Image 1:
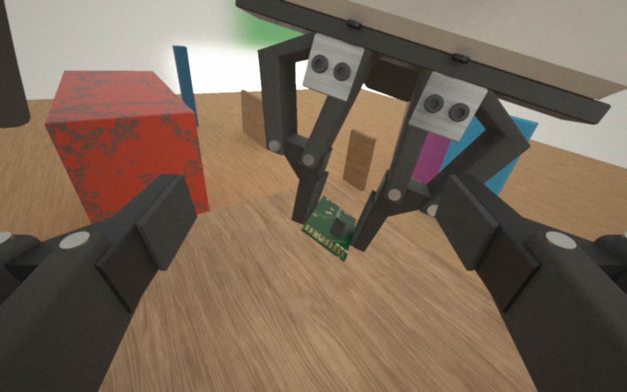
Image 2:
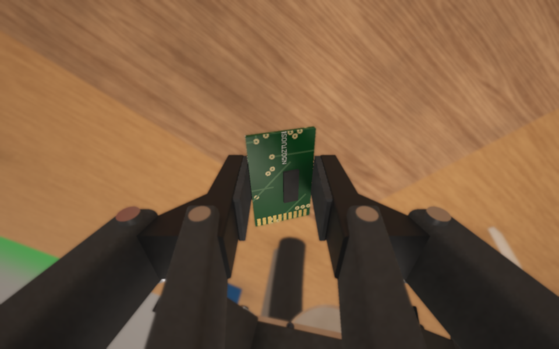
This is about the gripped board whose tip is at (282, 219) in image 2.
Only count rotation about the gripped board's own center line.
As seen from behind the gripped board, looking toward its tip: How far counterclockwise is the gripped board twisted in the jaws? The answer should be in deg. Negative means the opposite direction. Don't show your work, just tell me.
+15.8

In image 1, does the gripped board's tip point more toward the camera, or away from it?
Toward

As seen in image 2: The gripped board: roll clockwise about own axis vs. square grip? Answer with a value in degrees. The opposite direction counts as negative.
-15.8
